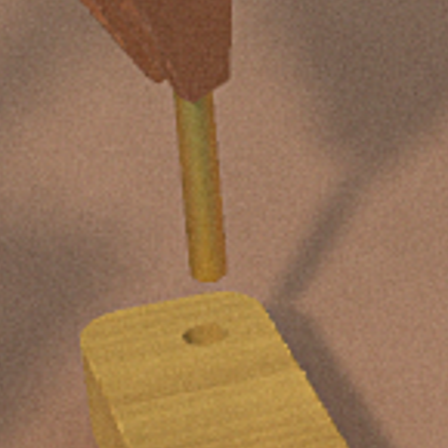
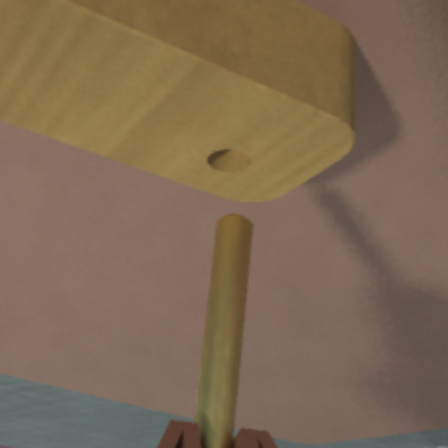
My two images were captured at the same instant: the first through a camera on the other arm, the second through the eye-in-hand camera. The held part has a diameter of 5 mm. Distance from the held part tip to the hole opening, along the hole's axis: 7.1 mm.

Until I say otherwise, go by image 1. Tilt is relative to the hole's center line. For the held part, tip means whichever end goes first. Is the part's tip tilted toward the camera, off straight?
No.
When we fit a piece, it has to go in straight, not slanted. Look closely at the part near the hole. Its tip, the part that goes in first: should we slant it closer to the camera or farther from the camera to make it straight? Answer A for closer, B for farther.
A
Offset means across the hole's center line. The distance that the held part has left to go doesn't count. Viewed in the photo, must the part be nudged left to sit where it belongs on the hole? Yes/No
Yes
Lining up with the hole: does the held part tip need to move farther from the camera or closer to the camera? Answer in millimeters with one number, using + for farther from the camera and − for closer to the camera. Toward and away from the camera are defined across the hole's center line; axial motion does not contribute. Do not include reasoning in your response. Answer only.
-3.1
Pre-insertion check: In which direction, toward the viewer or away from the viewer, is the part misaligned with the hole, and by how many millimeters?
Away from the viewer, 3.1 mm
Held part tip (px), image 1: (209, 276)
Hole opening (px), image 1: (205, 334)
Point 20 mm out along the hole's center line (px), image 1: (190, 202)
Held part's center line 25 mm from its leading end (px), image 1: (194, 110)
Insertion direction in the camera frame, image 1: [0.02, 0.88, 0.48]
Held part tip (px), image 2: (235, 219)
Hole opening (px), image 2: (228, 161)
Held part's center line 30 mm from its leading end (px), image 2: (212, 438)
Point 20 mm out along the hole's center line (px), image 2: (220, 300)
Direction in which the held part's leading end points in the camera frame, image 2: [0.12, -0.93, 0.34]
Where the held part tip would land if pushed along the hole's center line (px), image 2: (238, 173)
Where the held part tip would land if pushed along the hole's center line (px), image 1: (214, 322)
